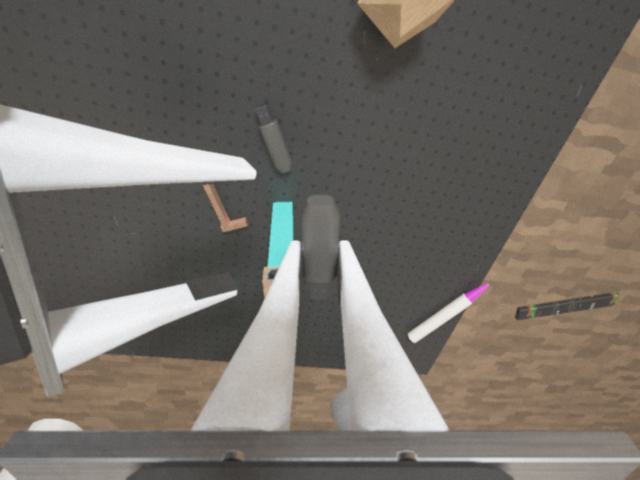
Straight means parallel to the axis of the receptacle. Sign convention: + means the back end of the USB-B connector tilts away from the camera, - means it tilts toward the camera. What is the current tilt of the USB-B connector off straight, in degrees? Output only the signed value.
-7
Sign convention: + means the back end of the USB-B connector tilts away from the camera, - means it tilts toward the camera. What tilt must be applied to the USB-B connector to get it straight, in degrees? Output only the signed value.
+7
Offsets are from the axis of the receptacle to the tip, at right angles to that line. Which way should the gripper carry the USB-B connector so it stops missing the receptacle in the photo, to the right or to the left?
It should carry it to the left.
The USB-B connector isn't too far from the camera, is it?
No, it isn't.
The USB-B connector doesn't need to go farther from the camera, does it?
Yes, it does.
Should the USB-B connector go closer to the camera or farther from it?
Farther
